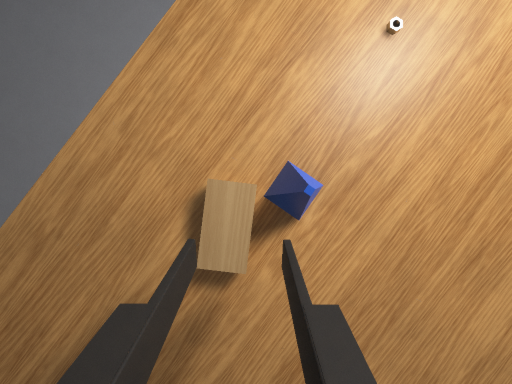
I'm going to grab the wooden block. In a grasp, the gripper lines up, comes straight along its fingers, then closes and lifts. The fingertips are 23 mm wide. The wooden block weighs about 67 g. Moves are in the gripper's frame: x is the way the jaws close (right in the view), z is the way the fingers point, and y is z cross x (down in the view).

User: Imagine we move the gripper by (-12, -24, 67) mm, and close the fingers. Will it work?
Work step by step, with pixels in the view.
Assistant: Open fingertips: (200, 194) and (262, 195)
Their height above the table: 18 mm
Way in: clear.
The fingers overlap it by 13 mm from their tips.
Width at the pads: 49 mm
Once gripped, the pads press on it about 5° from head-on.
Weight: about 67 g
Center of mass: (228, 224)
The pads can hold that.
Answer: Yes

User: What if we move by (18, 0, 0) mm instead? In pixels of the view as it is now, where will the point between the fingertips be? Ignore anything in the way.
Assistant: (264, 253)

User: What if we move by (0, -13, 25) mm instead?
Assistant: (241, 222)
